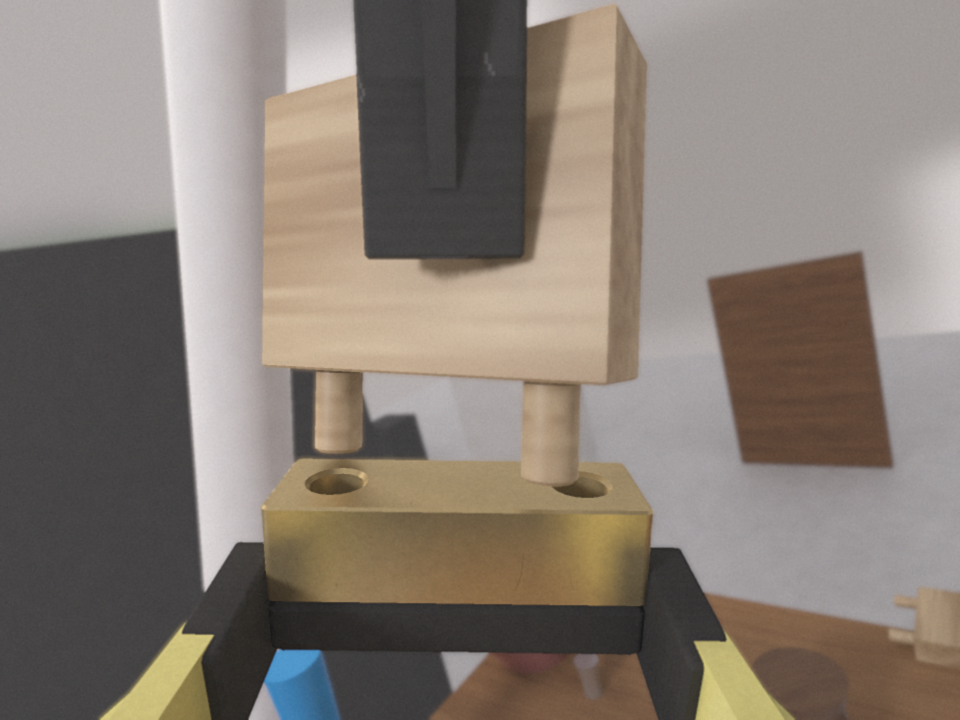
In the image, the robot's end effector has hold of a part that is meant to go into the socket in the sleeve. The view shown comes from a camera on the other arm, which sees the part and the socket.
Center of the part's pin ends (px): (432, 463)
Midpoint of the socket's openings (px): (458, 482)
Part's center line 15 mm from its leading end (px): (434, 362)
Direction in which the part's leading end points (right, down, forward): [-0.02, 1.00, 0.03]
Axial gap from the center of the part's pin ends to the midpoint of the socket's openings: 3.4 mm
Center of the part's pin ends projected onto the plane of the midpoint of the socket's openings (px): (432, 484)
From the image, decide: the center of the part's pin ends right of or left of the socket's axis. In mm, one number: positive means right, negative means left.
-3.9
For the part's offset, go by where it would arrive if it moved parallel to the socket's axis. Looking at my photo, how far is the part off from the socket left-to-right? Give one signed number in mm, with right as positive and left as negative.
-3.9 mm
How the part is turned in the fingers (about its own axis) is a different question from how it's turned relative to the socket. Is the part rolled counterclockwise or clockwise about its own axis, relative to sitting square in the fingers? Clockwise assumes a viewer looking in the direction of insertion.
Clockwise
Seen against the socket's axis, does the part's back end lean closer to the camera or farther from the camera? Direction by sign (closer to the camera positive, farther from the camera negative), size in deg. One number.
-11
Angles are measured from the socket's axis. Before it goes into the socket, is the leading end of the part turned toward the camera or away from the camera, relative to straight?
toward
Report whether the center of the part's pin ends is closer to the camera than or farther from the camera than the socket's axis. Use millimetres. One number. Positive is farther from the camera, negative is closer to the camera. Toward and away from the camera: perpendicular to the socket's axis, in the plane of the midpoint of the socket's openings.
-0.7
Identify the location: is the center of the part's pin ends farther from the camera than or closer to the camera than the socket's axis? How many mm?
0.7 mm closer
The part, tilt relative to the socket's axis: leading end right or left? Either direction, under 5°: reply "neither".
neither
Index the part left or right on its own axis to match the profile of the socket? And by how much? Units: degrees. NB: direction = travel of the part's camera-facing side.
29° right
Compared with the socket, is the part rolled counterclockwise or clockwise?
Clockwise
